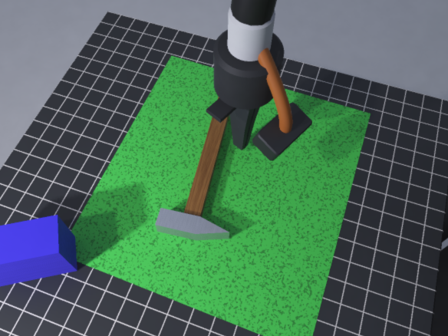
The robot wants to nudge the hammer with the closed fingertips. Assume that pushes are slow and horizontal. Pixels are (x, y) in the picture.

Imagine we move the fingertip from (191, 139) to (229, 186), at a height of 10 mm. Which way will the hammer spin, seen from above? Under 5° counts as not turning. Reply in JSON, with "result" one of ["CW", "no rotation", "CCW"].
{"result": "CW"}
